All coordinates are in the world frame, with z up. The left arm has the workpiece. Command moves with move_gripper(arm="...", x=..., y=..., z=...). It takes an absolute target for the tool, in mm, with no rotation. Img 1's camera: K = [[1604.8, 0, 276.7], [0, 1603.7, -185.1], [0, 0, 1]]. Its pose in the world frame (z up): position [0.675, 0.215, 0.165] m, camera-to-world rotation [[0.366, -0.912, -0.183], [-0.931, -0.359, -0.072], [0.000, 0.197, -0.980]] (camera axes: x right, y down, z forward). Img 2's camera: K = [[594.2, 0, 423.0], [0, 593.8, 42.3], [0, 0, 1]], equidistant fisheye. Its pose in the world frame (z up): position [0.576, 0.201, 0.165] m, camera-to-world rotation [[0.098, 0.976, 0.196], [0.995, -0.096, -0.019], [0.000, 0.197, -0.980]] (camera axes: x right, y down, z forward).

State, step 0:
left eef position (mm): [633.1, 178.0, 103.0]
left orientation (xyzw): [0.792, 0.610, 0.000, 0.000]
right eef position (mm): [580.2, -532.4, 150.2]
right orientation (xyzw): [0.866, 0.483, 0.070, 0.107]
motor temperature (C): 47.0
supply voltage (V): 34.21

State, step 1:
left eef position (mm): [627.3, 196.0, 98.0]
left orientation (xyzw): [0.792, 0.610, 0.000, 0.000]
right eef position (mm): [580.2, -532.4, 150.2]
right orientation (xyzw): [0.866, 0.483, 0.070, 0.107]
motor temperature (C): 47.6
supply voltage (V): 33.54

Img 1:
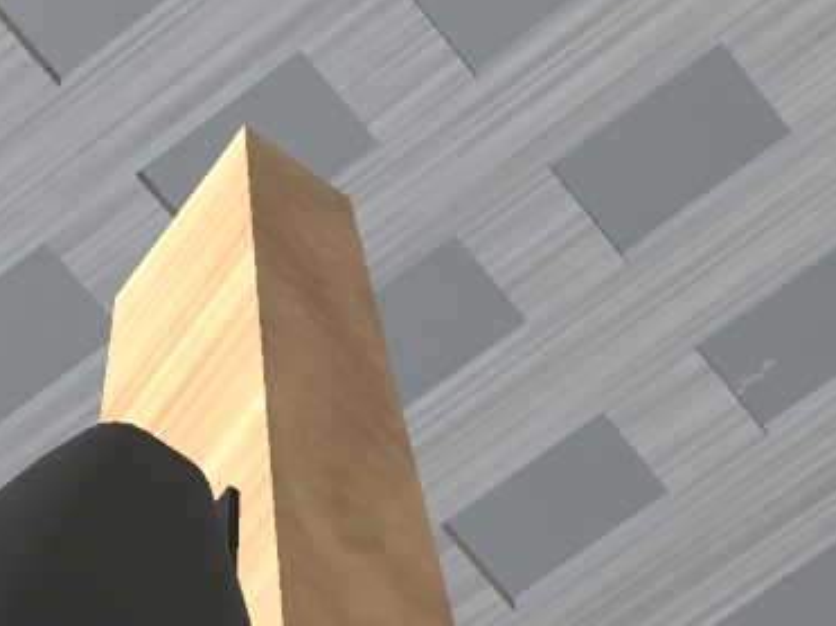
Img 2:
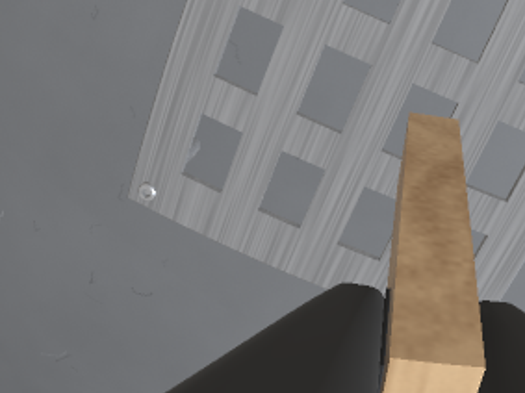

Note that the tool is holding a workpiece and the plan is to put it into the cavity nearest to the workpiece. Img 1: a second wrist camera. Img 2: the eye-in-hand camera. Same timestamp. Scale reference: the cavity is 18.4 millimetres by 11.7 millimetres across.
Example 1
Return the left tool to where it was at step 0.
move_gripper(arm="left", x=633.1, y=178.0, z=103.0)

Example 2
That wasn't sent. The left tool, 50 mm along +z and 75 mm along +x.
move_gripper(arm="left", x=702.3, y=196.0, z=148.0)

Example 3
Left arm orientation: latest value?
[0.792, 0.610, 0.000, 0.000]

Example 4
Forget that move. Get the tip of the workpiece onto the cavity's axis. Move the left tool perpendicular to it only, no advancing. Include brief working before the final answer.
Now at [627.3, 196.0, 98.0]
Move by [0.3, -1.8, 0.0]
x: 627.3 + 0.3 = 627.6
y: 196.0 - 1.8 = 194.2
z: 98.0 + 0.0 = 98.0
Answer: move_gripper(arm="left", x=627.6, y=194.2, z=98.0)
